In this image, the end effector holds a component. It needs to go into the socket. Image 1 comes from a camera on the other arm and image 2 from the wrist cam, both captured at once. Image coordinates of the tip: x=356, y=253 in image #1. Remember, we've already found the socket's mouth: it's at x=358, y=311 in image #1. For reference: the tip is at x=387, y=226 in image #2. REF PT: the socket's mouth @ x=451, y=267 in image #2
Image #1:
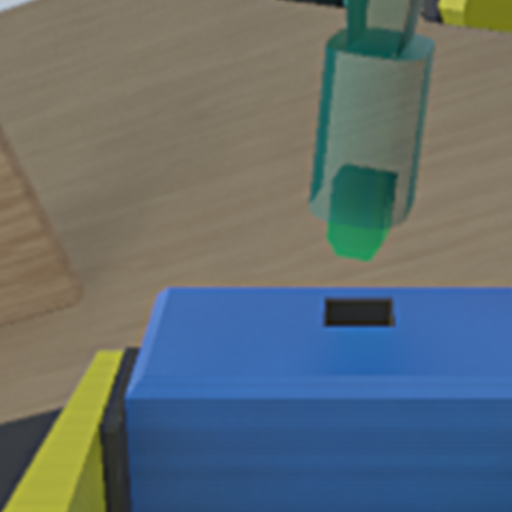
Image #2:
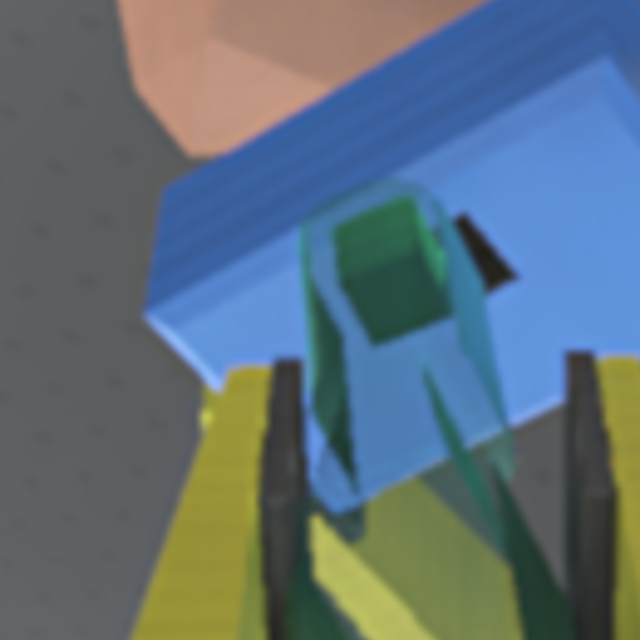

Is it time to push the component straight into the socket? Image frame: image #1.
Not yet. Swing the component's tail end 6 degrees left, pivoting on its tip. Turn it 12 degrees counterclockwise, as seen from its tail end. Shift the component 7.1 mm towards the camera. Then push it straight in.
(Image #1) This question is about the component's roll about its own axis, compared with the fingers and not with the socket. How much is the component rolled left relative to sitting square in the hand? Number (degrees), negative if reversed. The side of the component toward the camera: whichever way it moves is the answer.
-21
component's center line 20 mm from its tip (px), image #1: x=379, y=56
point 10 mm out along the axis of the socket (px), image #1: x=359, y=212
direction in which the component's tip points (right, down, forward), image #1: [-0.11, 0.93, 0.36]
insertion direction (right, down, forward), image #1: [0.00, 0.93, 0.37]
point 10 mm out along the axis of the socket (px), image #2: x=452, y=365
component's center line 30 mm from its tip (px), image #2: x=427, y=533
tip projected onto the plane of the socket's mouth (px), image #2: x=387, y=196
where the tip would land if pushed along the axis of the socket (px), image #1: x=356, y=283
